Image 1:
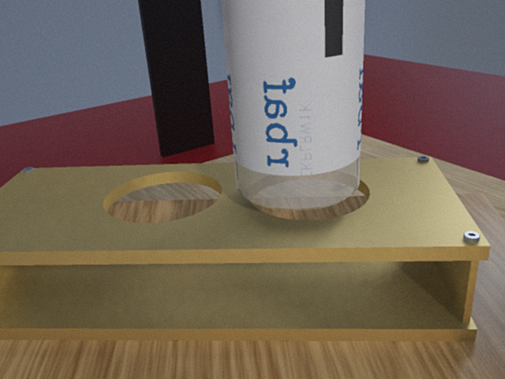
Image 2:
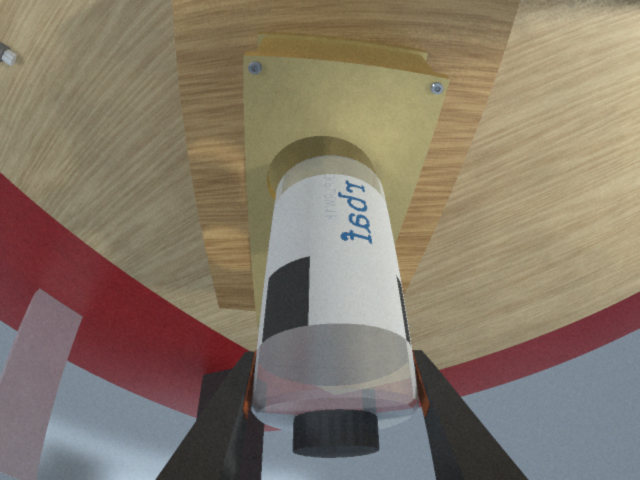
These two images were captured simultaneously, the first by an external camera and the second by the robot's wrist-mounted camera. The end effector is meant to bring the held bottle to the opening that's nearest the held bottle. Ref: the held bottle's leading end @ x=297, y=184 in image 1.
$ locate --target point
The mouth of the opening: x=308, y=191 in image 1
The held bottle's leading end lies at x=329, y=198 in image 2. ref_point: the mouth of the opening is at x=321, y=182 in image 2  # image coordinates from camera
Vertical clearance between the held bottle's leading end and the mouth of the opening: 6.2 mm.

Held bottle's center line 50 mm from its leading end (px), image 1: x=294, y=81
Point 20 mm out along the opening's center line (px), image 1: x=307, y=153
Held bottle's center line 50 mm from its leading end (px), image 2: x=332, y=271
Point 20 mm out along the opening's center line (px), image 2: x=321, y=207
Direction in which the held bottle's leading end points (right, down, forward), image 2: [0.00, -0.73, 0.68]
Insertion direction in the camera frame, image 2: [0.00, -0.73, 0.68]
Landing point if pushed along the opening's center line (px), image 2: x=329, y=191
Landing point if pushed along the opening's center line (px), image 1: x=297, y=196
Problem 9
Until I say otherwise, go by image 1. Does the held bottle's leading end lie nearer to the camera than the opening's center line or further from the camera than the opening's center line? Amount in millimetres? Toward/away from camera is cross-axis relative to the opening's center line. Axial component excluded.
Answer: Nearer, 5 mm
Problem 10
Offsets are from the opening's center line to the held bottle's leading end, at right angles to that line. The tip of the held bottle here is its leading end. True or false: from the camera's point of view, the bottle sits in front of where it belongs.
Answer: True
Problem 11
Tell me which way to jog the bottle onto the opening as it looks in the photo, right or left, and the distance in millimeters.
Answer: Right, 5 millimeters
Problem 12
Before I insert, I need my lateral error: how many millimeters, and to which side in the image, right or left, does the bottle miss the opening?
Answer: 5 mm, left
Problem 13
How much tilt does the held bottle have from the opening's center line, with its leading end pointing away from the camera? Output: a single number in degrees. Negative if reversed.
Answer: 0
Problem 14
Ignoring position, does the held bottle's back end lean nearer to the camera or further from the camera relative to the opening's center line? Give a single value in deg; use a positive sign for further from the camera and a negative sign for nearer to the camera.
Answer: 0
